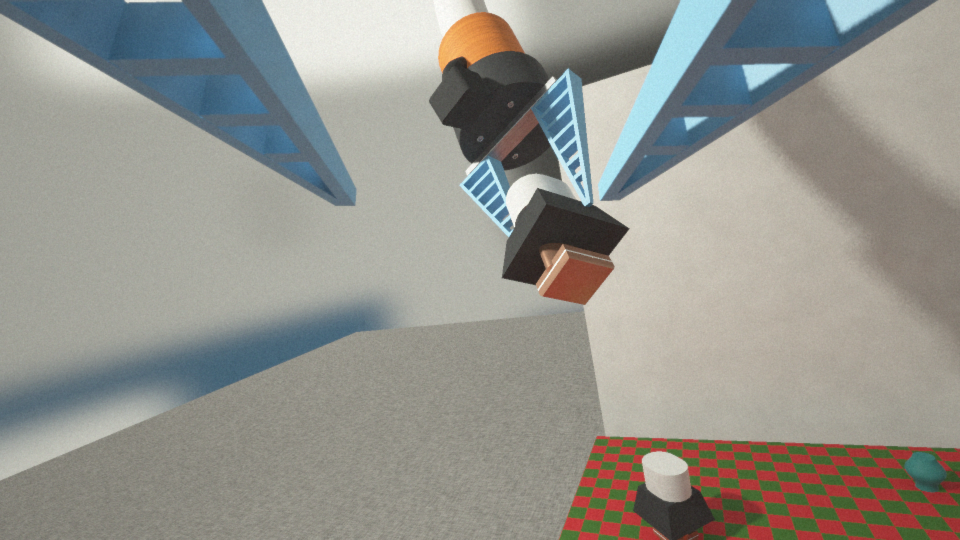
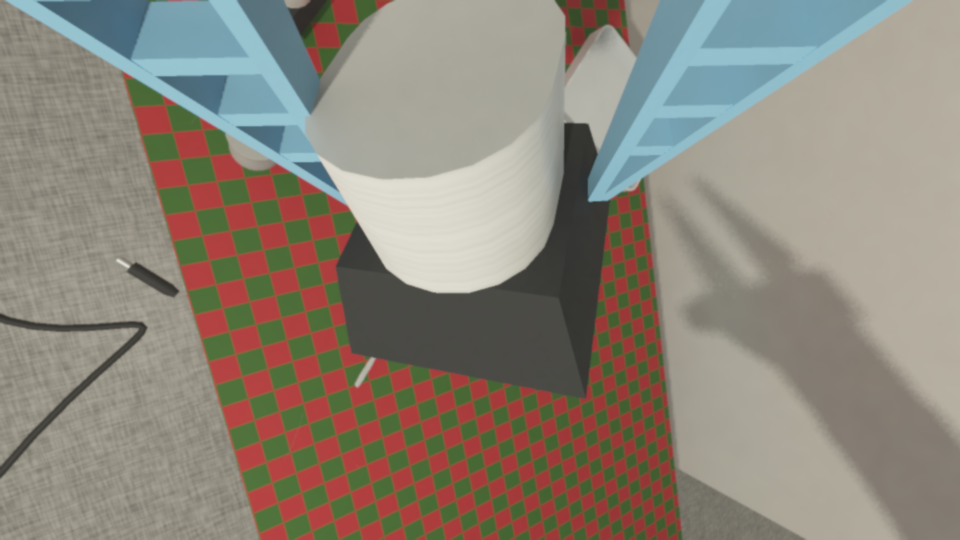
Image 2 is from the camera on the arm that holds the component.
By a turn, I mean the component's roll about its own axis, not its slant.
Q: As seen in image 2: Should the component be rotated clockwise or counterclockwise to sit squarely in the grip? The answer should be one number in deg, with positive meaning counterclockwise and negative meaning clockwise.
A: 15

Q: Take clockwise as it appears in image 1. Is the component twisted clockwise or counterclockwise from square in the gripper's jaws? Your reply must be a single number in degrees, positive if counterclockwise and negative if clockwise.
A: 15
